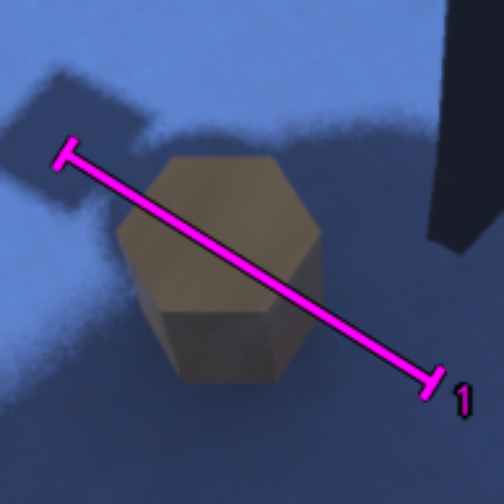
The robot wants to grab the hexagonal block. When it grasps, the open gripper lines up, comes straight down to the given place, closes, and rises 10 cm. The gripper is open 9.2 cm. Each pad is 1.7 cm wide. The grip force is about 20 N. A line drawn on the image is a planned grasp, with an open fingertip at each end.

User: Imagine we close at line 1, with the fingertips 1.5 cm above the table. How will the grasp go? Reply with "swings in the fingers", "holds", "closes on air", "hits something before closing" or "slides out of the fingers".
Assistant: holds
